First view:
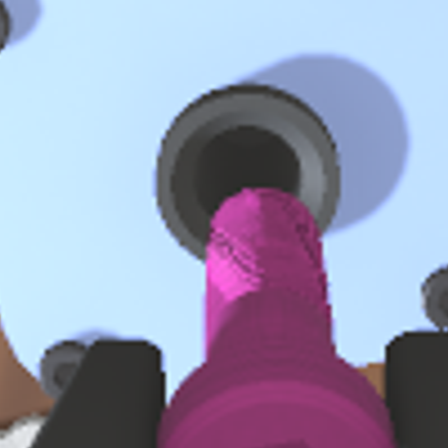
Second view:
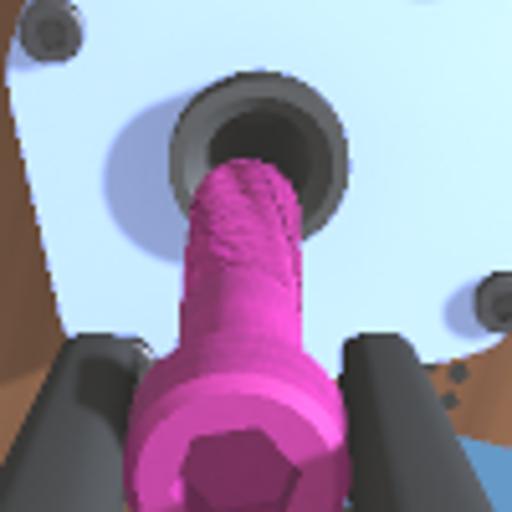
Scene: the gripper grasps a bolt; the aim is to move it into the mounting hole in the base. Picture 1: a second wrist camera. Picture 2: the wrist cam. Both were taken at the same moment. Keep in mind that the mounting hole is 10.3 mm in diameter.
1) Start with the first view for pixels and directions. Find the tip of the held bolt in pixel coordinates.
(263, 241)

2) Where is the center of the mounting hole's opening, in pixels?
(247, 185)

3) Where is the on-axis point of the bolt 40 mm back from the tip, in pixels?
(274, 426)

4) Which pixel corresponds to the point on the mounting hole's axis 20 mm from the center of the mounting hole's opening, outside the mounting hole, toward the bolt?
(246, 258)

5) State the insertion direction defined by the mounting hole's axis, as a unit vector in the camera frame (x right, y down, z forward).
[0.02, -0.42, 0.91]

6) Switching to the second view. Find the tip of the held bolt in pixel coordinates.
(244, 209)

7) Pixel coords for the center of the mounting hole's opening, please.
(259, 168)

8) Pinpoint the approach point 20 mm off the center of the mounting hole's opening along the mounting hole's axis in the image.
(261, 241)

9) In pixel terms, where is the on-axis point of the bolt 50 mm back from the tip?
(236, 471)

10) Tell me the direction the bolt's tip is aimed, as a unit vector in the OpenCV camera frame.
[0.01, -0.39, 0.92]

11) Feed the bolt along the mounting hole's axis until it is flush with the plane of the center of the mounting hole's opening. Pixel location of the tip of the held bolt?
(243, 161)

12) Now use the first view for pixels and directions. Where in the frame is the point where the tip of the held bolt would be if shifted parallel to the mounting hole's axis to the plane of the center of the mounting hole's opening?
(263, 192)

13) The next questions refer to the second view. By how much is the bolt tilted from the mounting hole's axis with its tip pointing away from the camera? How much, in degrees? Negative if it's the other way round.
-1

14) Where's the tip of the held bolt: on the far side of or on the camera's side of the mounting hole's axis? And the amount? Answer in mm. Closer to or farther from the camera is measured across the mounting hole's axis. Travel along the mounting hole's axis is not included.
camera's side, 0.8 mm
